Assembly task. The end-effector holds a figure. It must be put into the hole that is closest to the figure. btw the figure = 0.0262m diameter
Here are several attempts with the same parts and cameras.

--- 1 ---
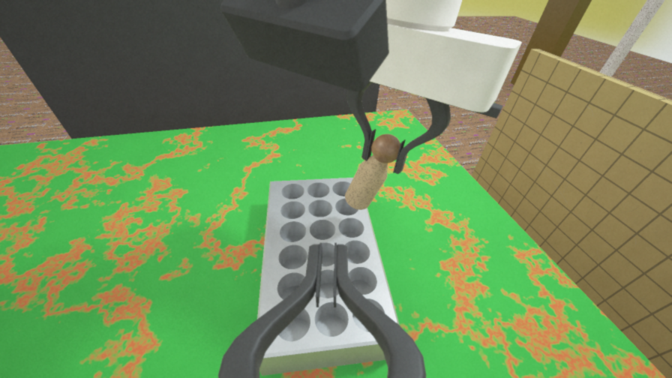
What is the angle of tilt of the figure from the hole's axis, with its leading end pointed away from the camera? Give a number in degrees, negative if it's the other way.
+7

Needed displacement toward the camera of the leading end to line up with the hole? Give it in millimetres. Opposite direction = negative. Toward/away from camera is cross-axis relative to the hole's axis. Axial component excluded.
+5.9

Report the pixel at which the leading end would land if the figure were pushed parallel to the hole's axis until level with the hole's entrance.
[354, 223]

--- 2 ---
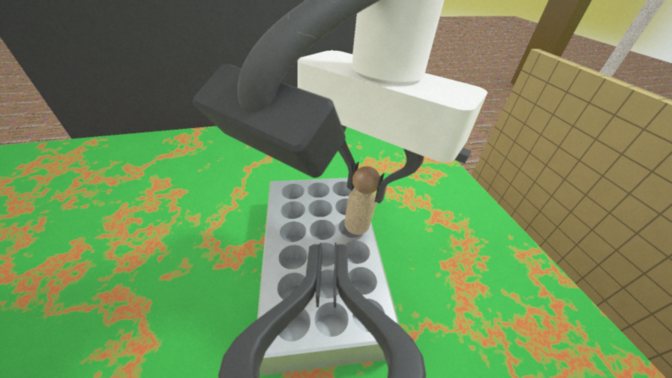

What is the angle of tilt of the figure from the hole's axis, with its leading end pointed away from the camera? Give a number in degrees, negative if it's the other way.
+9

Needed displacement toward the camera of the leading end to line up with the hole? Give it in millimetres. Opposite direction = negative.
-2.0

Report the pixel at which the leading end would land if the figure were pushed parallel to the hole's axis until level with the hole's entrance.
[356, 229]

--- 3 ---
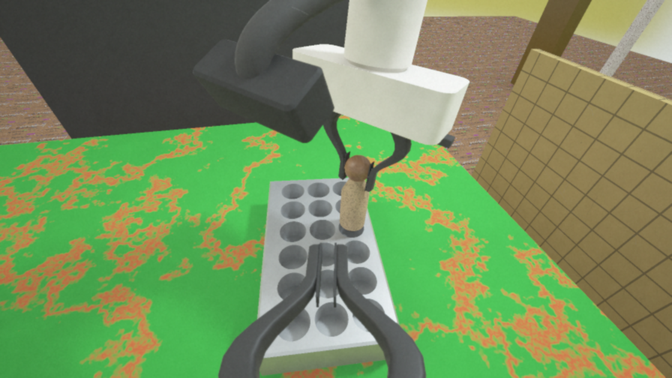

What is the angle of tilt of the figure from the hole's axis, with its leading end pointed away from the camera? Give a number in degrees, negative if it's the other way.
0

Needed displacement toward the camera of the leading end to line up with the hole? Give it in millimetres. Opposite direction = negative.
0.0

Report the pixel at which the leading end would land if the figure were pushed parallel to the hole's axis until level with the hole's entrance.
[351, 227]

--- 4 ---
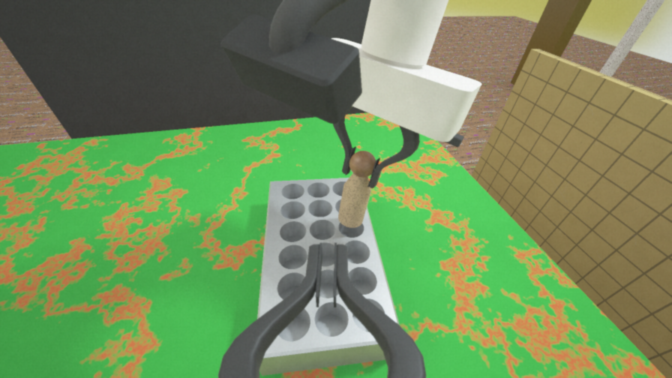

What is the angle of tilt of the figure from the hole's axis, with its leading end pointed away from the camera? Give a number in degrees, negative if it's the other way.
-2

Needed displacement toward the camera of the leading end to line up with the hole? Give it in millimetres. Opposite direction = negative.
+1.4

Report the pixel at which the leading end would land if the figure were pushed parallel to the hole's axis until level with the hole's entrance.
[349, 226]

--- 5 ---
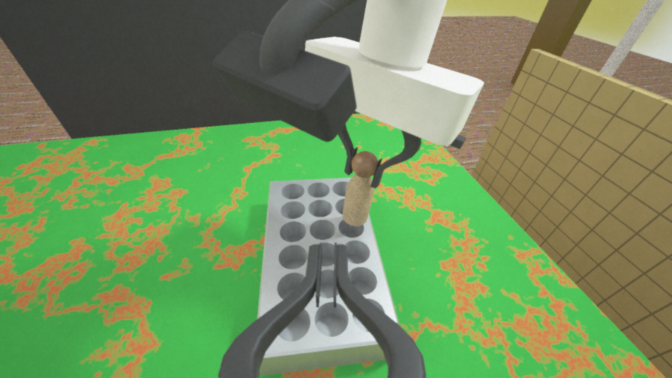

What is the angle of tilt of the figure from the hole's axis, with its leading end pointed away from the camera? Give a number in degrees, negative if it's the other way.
+1

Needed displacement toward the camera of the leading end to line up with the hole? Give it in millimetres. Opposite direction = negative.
+4.5

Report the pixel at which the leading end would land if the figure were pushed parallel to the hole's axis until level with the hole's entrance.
[353, 224]

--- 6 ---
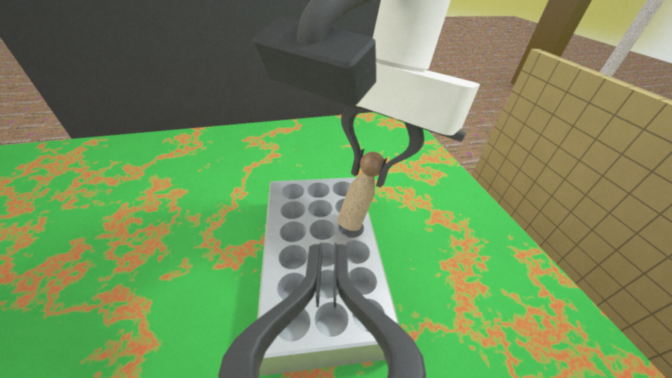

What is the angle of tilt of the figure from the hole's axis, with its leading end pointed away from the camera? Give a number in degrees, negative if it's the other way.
-15

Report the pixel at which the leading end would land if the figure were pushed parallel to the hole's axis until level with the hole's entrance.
[348, 227]

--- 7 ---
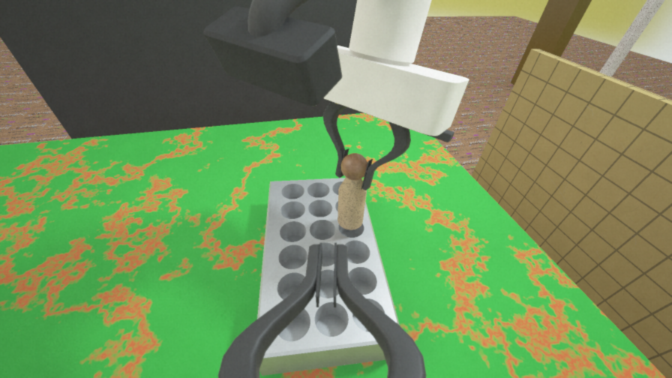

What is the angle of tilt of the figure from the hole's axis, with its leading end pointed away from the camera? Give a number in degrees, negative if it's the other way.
0

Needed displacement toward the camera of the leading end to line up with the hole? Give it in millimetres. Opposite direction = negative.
-0.7

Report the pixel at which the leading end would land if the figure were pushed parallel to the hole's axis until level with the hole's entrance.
[349, 227]

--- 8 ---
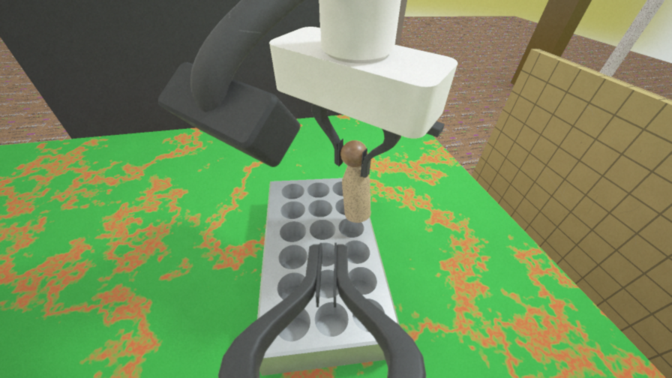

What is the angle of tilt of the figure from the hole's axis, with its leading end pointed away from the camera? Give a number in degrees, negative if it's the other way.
-5

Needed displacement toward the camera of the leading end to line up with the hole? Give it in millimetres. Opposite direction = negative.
+1.7

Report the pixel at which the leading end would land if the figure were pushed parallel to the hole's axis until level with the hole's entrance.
[356, 226]
